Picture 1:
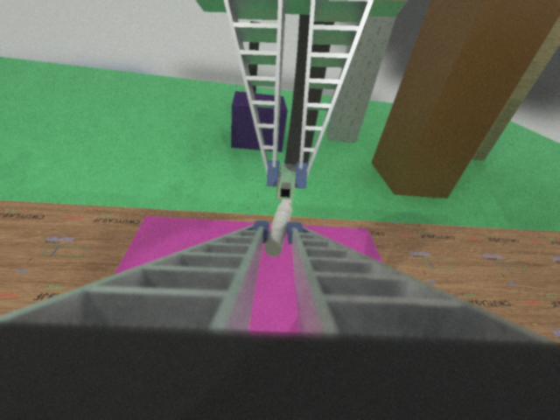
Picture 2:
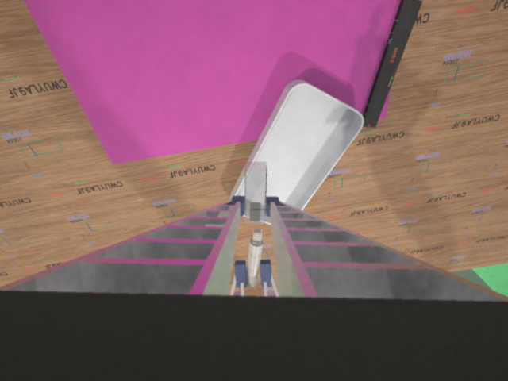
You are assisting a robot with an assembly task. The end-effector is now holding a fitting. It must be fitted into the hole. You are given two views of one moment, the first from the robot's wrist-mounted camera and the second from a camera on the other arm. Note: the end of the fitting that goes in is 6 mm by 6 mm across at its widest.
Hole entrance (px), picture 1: [285, 193]
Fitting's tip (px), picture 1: [287, 202]
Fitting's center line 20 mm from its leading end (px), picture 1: [282, 218]
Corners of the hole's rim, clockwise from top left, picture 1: [280, 188], [290, 189], [289, 197], [280, 196]
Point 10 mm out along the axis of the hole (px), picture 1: [284, 200]
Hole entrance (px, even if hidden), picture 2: [255, 217]
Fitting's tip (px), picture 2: [257, 230]
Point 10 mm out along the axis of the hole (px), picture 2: [254, 229]
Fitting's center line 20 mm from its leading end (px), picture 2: [255, 252]
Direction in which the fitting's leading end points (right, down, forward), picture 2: [0.09, -0.88, -0.47]
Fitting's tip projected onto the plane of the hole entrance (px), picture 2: [258, 217]
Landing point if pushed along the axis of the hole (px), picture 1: [288, 194]
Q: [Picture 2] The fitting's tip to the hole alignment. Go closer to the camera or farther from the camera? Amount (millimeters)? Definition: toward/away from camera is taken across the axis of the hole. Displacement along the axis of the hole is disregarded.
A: 0.7 mm closer
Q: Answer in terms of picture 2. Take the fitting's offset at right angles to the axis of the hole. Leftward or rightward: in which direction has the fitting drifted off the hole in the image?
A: Rightward
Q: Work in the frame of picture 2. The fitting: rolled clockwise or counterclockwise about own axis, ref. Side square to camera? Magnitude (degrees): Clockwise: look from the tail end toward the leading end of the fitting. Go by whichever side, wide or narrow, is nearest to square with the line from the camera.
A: Unclear from this view: somewhere between 32.0° clockwise and 10.0° counterclockwise. A closer look or another angle would help.
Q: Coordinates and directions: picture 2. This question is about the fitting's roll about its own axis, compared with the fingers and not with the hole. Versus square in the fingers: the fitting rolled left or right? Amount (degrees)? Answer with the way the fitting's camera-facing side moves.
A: Unclear from this view: somewhere between 23.0° left and 8.0° right. I'd look again from closer, or from another side.
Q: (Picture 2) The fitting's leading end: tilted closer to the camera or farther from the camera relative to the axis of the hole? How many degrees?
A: 2.4° farther
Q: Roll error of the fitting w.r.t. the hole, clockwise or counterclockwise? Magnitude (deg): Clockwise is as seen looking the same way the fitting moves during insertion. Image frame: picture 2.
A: Hard to tell from this view: somewhere between 4.0° clockwise and 28.0° counterclockwise. A closer look or another angle would help.
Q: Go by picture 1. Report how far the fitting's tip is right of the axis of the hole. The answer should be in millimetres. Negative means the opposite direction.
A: +2.2
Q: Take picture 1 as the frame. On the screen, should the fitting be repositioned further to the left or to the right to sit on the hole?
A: It should be repositioned further to the left.
